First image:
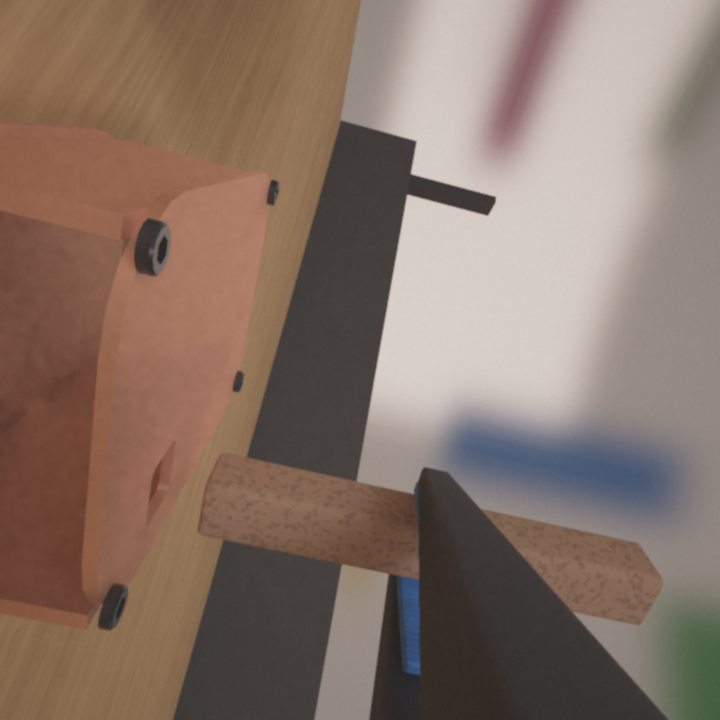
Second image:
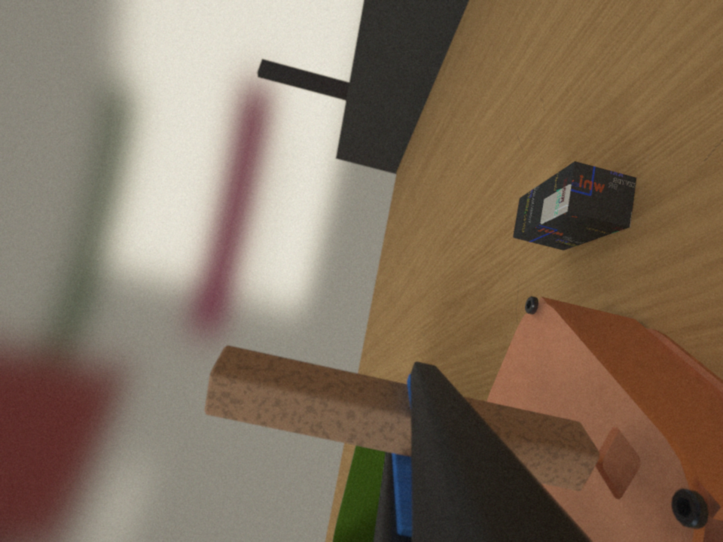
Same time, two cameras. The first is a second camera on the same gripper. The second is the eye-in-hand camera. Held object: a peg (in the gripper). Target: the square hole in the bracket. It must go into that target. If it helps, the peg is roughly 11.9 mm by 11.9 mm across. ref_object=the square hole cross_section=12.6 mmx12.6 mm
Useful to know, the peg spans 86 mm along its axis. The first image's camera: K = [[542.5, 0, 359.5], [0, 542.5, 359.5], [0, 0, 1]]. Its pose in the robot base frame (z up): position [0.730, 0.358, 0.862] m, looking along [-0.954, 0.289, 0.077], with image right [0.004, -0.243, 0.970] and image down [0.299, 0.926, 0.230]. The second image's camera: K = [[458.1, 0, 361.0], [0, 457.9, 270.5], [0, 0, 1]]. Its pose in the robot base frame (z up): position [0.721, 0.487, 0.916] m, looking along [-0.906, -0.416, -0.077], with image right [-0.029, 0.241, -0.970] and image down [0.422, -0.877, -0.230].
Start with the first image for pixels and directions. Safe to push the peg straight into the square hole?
Yes. It's lined up and straight, so guide it straight in.
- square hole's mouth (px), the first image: [161, 482]
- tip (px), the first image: [209, 491]
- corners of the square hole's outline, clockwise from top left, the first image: [176, 436], [168, 490], [144, 531], [152, 472]
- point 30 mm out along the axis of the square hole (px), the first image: [319, 515]
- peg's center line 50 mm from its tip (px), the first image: [465, 546]
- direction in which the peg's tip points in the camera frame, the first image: [-0.97, -0.23, -0.08]
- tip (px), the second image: [580, 455]
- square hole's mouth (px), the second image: [616, 461]
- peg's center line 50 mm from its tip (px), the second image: [373, 412]
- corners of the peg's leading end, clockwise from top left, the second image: [580, 422], [601, 455], [581, 491], [562, 456]
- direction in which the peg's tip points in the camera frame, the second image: [0.97, 0.23, 0.08]
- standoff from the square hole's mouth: 9 mm
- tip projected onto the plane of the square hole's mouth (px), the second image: [616, 463]
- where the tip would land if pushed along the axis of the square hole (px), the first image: [161, 481]
